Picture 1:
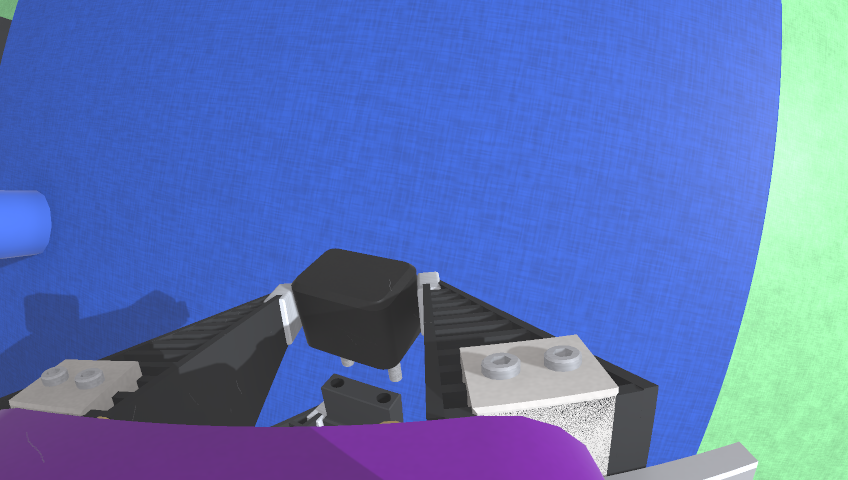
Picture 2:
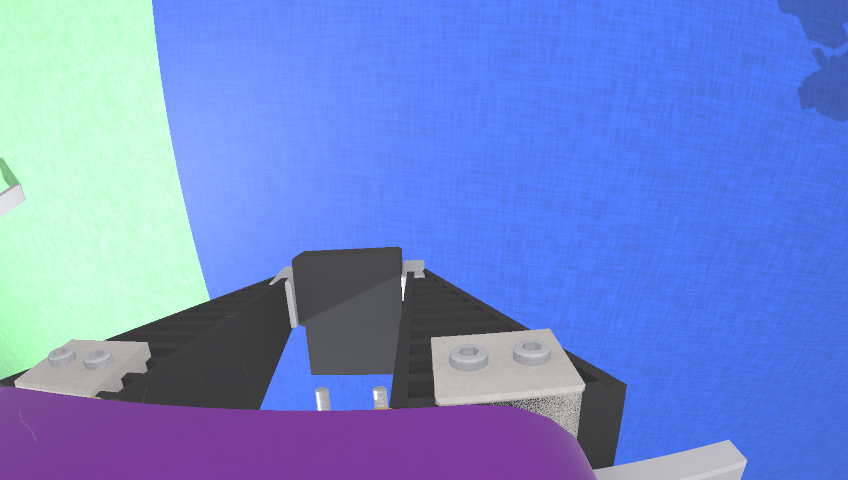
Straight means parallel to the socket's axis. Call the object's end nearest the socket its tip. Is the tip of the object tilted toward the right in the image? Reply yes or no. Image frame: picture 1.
yes

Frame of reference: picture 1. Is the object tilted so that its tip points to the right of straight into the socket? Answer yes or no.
yes

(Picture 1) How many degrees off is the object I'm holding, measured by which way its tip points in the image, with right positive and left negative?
3.4°

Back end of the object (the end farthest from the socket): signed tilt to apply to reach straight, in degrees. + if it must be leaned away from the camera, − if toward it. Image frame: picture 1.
4.3°

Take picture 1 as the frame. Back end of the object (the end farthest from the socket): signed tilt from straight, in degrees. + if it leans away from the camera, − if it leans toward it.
-4.3°

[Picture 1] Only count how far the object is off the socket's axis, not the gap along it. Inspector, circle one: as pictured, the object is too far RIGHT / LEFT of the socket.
Right

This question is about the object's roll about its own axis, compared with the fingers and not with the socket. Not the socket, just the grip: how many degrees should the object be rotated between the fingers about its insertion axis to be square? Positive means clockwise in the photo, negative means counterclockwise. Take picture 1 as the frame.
-27.5°

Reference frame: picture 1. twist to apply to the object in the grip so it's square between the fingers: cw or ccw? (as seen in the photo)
ccw
